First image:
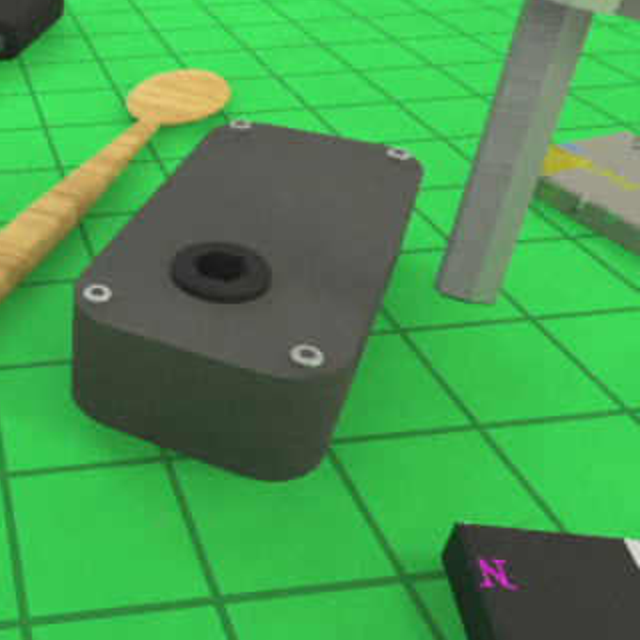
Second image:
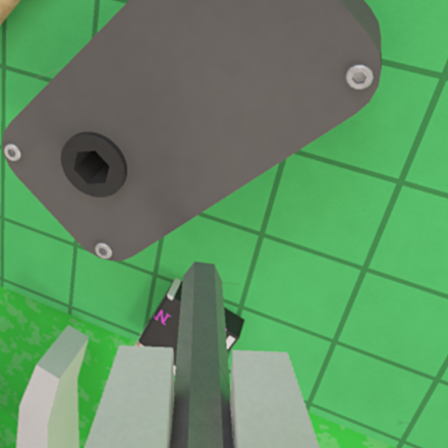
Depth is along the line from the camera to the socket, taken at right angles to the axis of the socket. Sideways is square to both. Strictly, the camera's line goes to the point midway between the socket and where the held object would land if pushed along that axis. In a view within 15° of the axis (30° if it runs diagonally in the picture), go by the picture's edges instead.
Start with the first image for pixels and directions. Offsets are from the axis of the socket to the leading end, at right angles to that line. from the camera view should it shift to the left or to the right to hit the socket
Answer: to the left
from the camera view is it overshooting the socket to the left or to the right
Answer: to the right
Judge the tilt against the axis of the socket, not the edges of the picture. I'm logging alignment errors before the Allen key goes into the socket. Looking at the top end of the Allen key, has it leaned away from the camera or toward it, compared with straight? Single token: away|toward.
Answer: away
